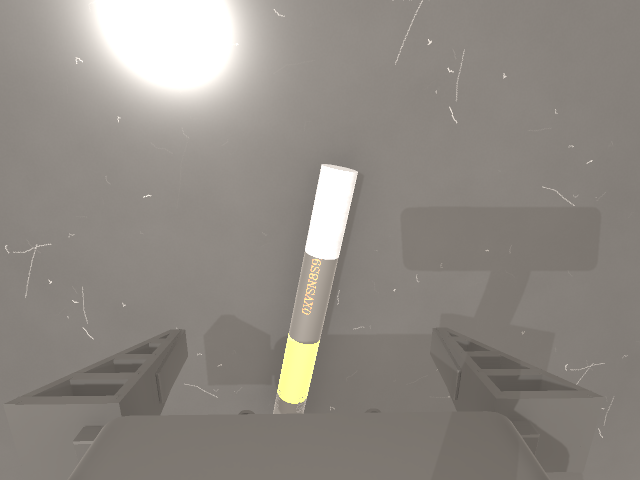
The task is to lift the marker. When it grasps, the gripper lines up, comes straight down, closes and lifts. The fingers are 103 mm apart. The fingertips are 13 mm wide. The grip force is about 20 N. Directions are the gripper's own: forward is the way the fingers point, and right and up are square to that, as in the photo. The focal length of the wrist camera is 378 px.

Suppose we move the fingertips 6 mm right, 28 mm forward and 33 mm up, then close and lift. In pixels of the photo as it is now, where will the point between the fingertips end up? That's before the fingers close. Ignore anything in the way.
(323, 247)

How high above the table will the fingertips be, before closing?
8 mm

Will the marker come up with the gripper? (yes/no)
yes

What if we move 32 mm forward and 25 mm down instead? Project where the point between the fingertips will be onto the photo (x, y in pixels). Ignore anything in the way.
(310, 349)
